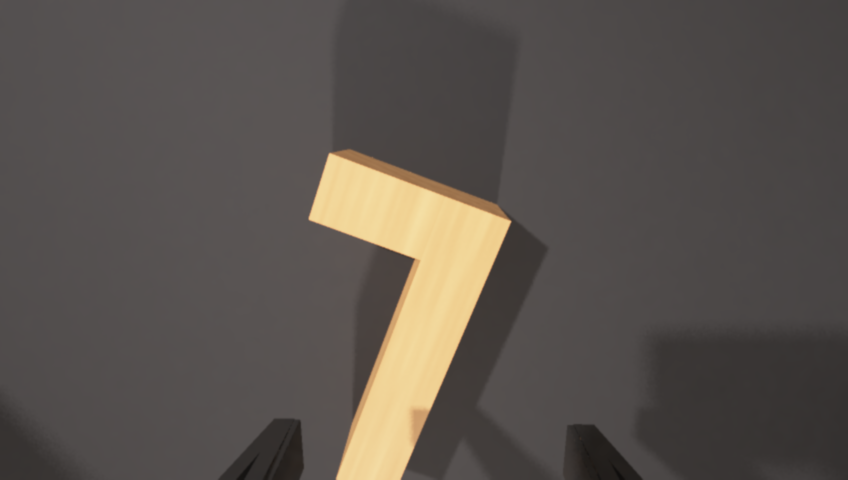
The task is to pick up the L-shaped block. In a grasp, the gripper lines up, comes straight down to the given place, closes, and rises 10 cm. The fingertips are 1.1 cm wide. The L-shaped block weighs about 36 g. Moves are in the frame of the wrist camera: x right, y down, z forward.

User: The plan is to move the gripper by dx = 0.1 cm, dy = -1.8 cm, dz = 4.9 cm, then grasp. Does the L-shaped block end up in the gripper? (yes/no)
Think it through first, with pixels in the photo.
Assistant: Open fingertips: (349, 309) and (515, 311)
Their height above the table: 1.4 cm
Way in: clear.
The fingers overlap it by 1.2 cm from their tips.
Width at the pads: 2.2 cm
Once gripped, the pads press on it about 5° from head-on.
Weight: about 36 g
Center of mass: (409, 306), 0.6 cm horizontally from the middle of where it's gripped
The pads can hold that.
Answer: yes
